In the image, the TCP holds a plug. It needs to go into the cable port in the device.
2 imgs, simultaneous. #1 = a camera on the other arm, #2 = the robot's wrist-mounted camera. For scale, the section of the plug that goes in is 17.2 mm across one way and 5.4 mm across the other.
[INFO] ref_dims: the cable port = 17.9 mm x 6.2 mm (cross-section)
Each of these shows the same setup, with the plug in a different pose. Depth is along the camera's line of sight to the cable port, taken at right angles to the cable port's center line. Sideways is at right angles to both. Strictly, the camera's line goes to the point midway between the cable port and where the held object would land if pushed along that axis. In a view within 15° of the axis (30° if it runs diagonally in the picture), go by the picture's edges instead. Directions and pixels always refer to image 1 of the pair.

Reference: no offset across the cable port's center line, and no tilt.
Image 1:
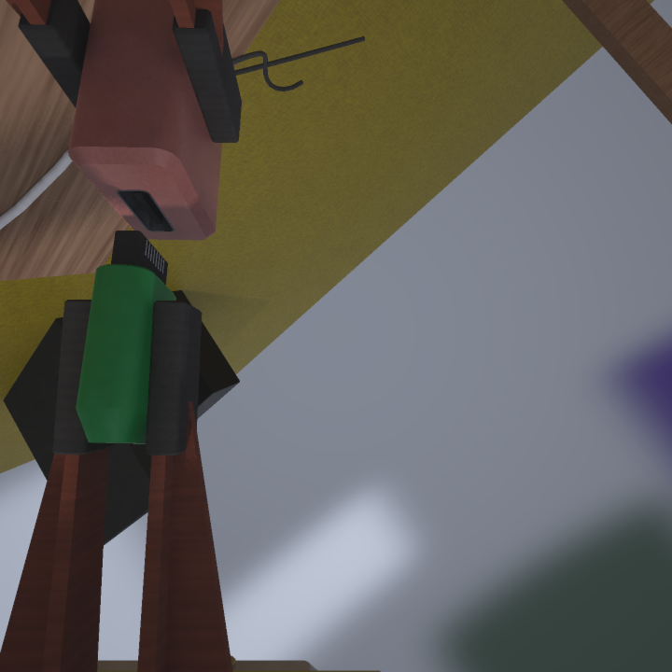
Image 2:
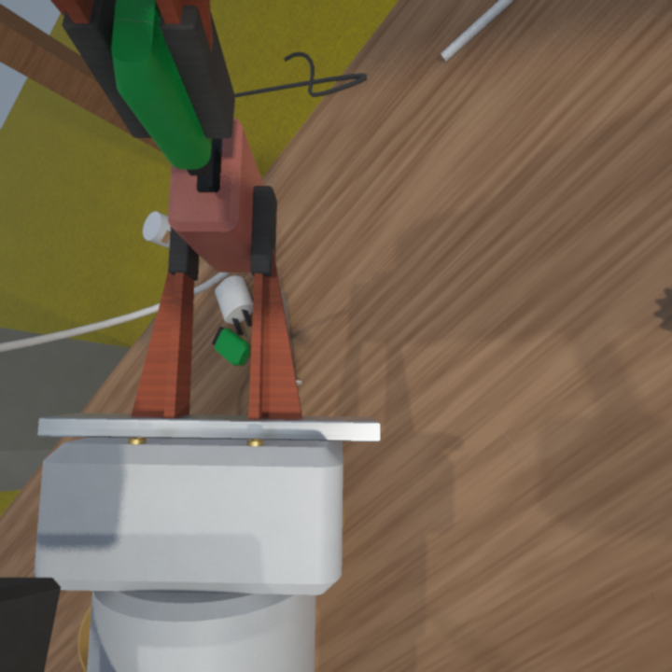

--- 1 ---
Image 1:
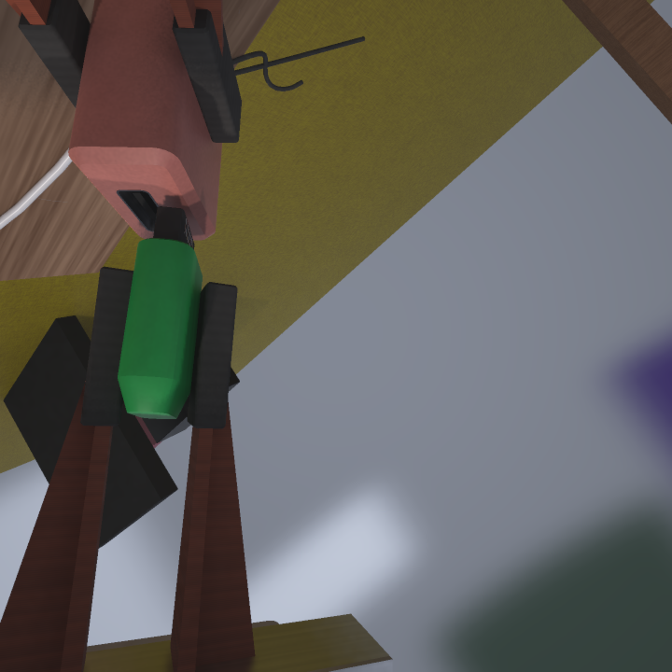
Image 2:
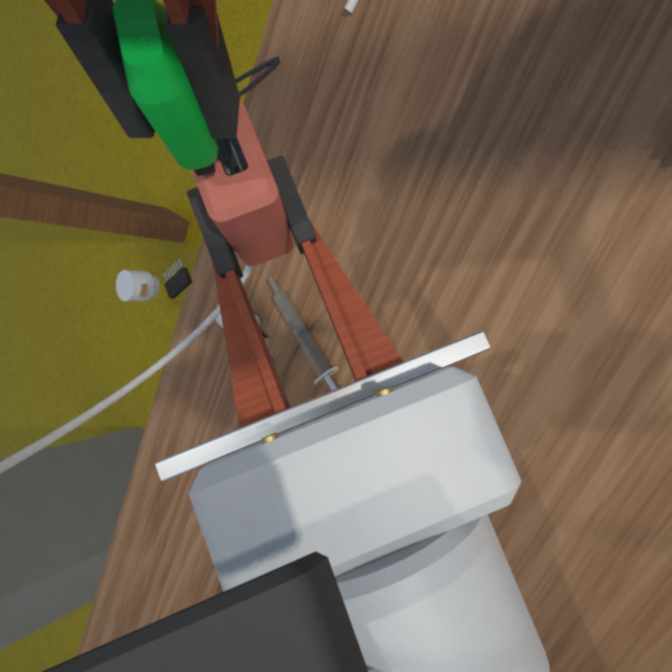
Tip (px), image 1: (177, 226)
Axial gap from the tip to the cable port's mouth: 3.3 mm

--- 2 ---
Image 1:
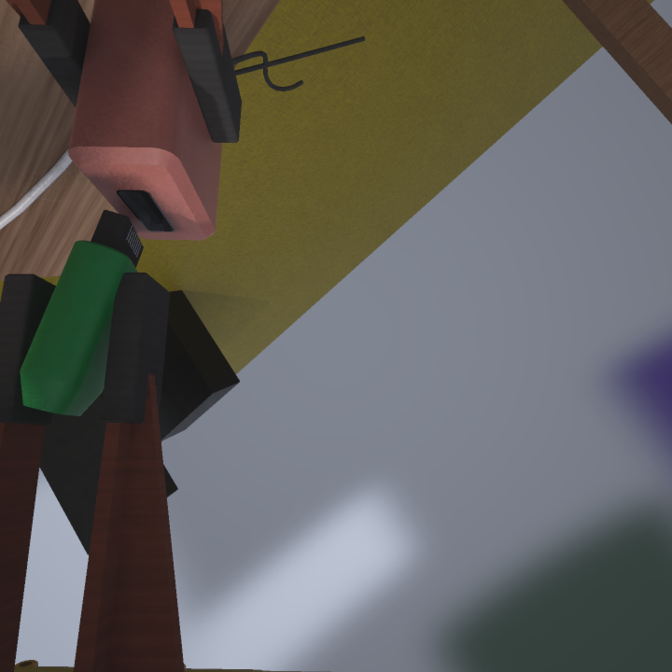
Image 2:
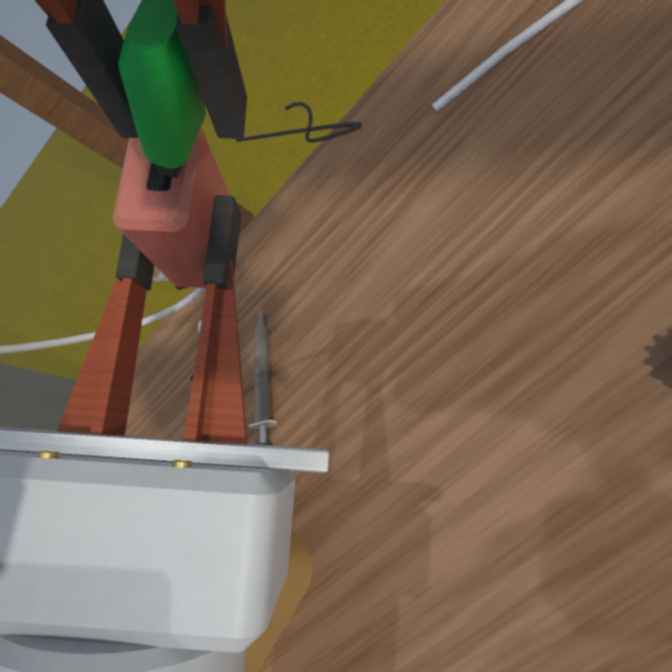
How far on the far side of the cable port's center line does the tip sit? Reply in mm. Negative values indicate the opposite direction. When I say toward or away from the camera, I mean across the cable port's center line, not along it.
3.6
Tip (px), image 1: (125, 229)
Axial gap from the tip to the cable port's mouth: 3.5 mm

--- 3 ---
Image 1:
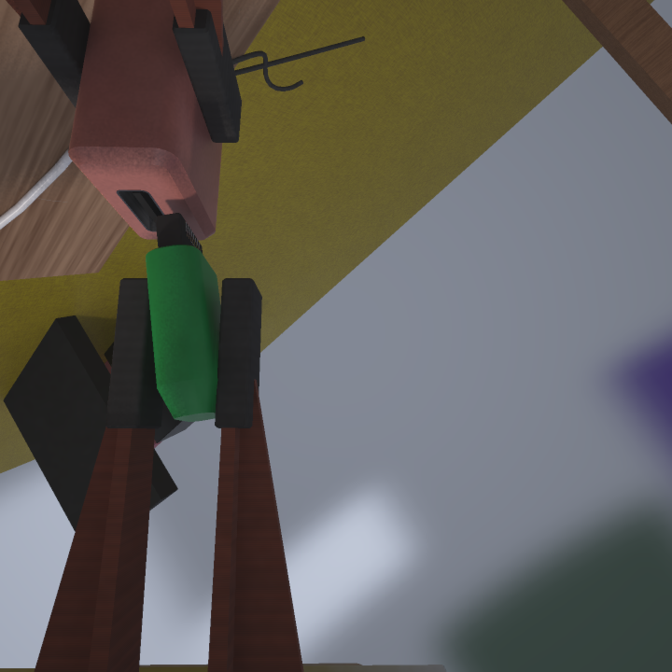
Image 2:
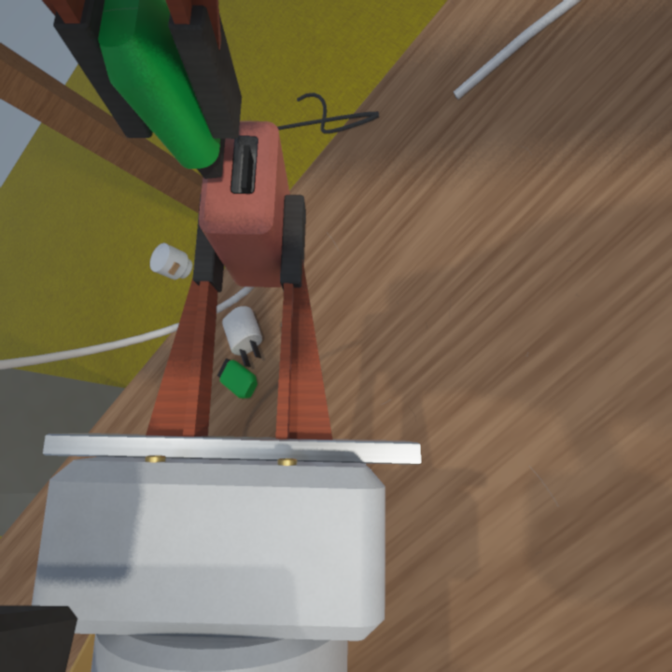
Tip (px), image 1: (180, 232)
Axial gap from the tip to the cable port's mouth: 4.1 mm

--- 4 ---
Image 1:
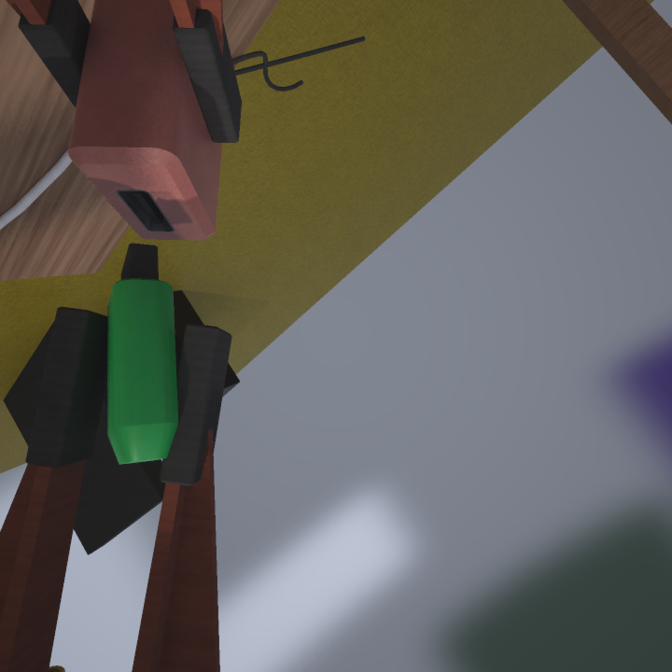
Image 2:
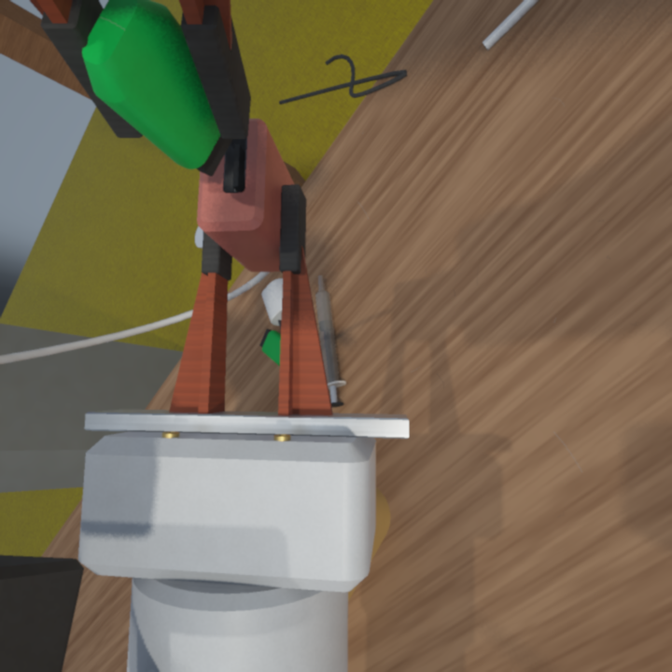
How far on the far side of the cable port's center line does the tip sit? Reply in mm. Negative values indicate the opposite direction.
-1.5
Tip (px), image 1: (138, 260)
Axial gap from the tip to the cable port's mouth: 12.4 mm

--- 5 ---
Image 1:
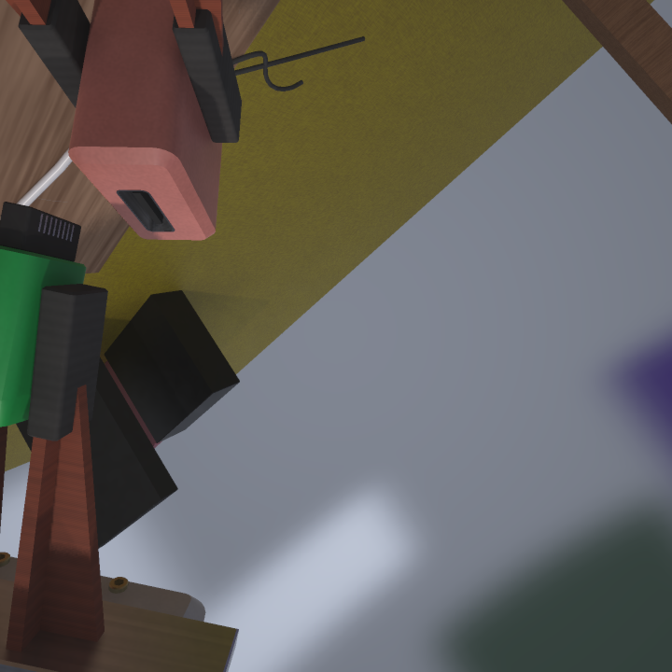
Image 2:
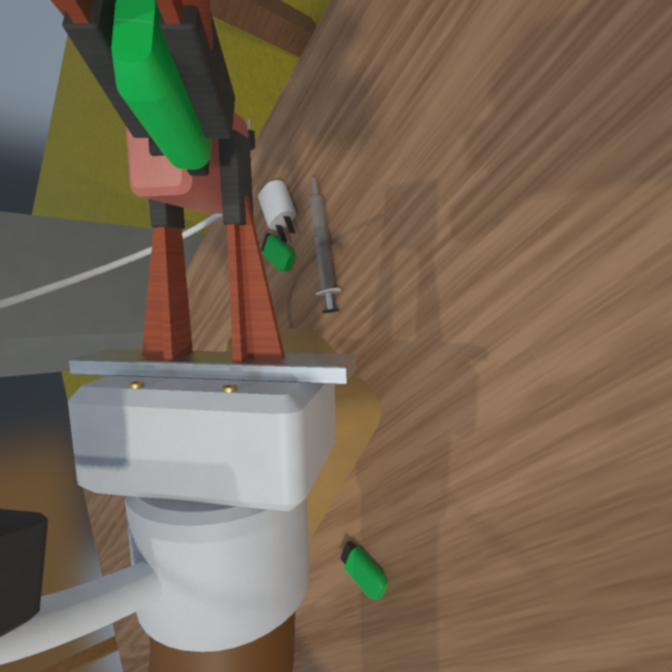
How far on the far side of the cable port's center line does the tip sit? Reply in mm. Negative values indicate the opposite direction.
-0.4
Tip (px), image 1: (46, 214)
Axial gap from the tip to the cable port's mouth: 5.9 mm
